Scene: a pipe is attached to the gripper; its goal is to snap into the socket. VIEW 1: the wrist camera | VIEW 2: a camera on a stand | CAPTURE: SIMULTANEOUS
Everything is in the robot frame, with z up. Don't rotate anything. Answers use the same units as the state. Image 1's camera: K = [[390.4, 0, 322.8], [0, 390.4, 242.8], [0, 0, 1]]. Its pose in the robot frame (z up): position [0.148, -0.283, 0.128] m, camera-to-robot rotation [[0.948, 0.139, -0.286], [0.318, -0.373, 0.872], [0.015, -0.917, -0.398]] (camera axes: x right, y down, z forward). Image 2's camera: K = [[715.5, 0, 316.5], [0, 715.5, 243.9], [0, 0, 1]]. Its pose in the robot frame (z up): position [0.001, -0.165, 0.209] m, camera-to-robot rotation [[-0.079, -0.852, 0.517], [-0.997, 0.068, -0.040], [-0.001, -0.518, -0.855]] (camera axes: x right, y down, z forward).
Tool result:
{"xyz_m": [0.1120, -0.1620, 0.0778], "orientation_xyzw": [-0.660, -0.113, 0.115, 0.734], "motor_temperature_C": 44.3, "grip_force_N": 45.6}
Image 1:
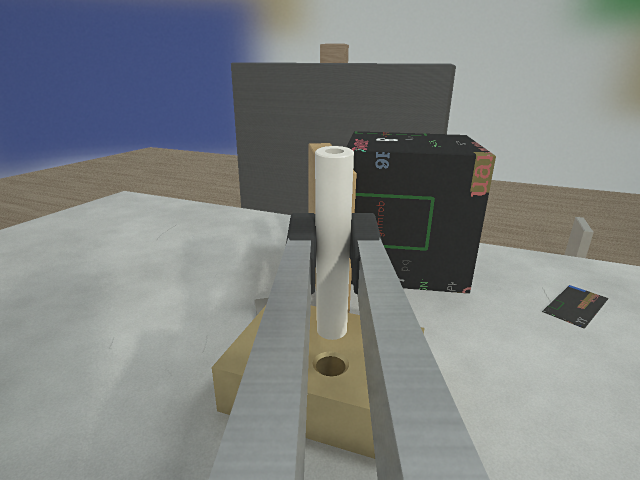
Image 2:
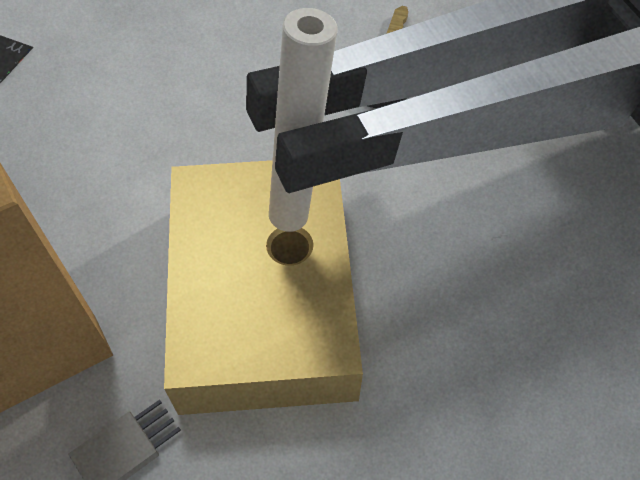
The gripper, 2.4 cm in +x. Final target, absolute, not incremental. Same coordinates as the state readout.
[0.1360, -0.1620, 0.0778]
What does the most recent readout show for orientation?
[-0.660, -0.113, 0.115, 0.734]
